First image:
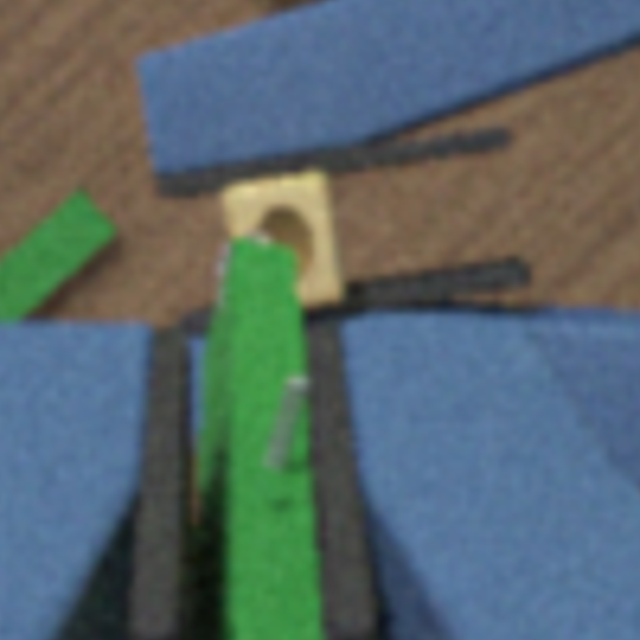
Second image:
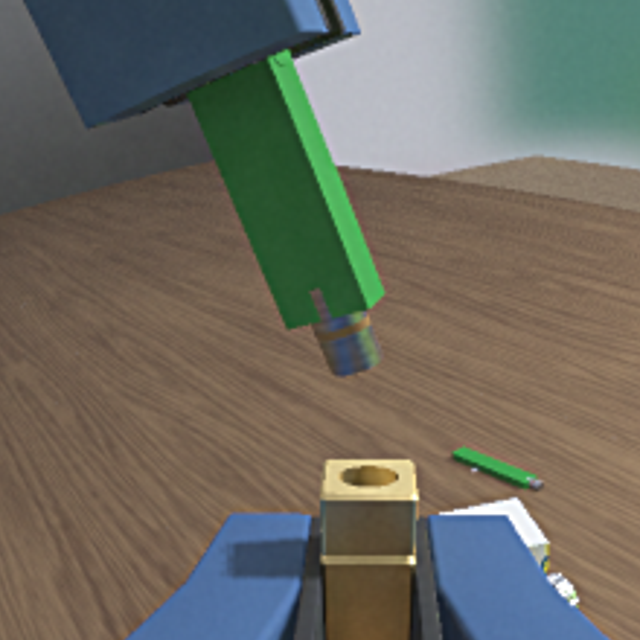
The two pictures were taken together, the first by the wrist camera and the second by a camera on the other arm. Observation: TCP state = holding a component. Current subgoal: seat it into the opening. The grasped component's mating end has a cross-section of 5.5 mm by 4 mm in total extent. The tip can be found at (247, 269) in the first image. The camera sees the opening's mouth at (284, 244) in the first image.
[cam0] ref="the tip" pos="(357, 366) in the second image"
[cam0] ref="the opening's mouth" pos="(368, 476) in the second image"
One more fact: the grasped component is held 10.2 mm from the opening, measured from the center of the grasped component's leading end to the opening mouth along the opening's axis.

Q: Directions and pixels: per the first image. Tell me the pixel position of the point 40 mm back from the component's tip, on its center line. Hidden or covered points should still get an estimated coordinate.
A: (253, 601)
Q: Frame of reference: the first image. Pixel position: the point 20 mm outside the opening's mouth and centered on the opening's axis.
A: (288, 251)
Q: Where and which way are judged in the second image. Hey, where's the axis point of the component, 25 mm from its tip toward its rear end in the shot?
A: (254, 113)
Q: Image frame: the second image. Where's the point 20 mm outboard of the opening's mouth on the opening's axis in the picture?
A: (369, 271)
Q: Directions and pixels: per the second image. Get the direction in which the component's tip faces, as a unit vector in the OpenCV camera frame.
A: [0.36, 0.85, 0.40]
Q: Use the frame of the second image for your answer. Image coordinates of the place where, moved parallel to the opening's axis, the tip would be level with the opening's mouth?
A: (357, 462)
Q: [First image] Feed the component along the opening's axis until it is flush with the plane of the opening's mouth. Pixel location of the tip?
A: (248, 264)
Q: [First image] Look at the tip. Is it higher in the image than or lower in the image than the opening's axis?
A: lower
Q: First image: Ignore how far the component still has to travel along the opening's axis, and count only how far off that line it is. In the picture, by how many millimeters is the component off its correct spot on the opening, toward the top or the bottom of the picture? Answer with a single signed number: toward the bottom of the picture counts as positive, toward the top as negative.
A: +1.5 mm
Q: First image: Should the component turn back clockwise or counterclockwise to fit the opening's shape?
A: counterclockwise
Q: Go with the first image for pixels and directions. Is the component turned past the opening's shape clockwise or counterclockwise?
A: clockwise
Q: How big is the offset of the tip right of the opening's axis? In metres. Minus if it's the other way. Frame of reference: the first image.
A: -0.0026
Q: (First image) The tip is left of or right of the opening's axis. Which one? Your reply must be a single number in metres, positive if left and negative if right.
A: 0.0026
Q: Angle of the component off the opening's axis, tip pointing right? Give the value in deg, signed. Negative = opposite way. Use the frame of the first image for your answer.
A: -0.9
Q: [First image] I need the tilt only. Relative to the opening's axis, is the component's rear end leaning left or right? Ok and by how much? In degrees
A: right, 0.9°
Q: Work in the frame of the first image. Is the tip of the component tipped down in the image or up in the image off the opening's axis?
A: up
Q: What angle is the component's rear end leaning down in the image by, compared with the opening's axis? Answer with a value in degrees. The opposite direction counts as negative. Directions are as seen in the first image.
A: 20.9
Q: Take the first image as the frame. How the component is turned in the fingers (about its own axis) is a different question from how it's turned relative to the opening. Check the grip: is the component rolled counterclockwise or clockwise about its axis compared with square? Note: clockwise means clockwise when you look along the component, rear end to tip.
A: clockwise
